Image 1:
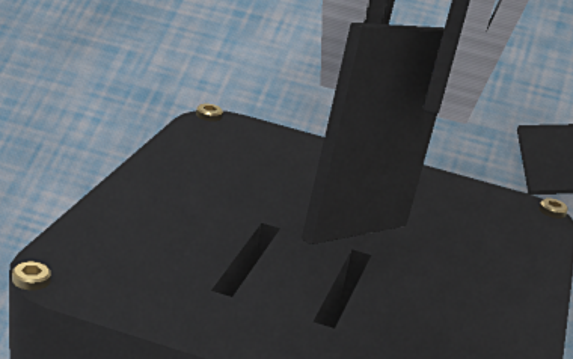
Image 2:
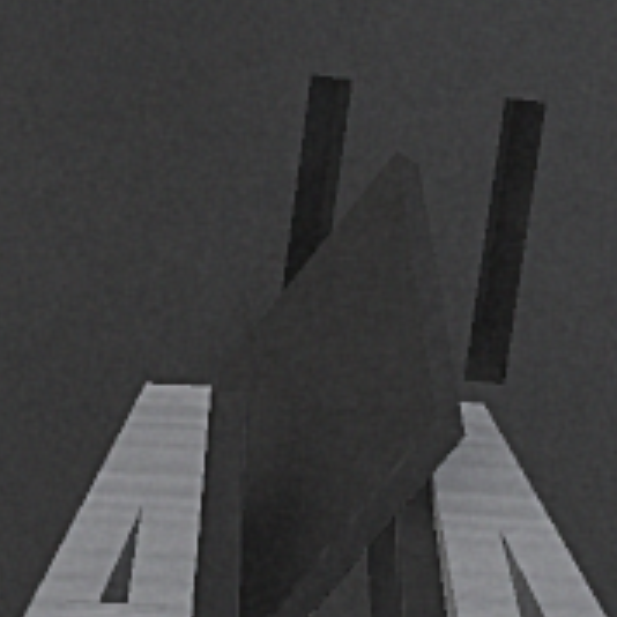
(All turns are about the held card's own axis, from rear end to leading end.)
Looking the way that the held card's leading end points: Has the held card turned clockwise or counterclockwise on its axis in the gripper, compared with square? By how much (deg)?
Clockwise, 31.3 deg
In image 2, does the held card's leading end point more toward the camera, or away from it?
Away
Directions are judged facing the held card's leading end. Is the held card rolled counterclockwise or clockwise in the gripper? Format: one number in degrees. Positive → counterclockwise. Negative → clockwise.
31.3
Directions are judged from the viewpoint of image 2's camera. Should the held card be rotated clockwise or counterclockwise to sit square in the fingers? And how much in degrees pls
Counterclockwise, 31.3 deg
